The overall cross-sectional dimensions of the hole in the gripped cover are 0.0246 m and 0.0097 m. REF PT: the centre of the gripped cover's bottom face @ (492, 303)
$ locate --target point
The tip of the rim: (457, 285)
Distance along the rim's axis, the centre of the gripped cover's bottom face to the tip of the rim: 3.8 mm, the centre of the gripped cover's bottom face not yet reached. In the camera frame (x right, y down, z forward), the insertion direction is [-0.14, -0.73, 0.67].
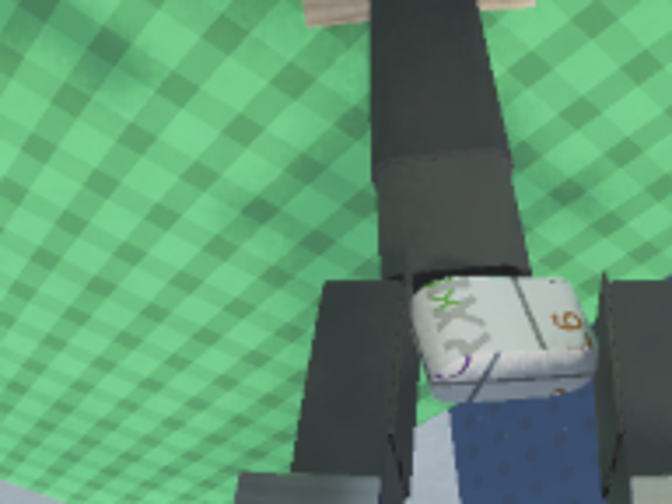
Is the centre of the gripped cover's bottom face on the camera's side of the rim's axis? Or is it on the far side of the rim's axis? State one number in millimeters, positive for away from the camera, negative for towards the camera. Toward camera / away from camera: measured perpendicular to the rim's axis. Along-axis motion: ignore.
1

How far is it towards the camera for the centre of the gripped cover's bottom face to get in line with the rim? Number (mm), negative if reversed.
1

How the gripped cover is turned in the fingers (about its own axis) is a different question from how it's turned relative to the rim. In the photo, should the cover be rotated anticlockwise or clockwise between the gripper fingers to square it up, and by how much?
It should be rotated 23° anticlockwise between the fingers.

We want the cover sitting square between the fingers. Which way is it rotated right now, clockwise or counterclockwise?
Right now it's rotated clockwise, by 23°.

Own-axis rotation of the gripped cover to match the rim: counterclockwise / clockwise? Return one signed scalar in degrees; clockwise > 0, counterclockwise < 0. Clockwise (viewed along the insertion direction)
-22

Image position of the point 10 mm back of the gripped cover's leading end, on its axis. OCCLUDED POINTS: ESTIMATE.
(513, 356)

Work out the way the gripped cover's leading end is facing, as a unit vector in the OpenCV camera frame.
[-0.32, -0.71, 0.63]

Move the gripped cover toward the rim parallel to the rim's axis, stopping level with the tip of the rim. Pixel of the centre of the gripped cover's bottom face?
(489, 283)
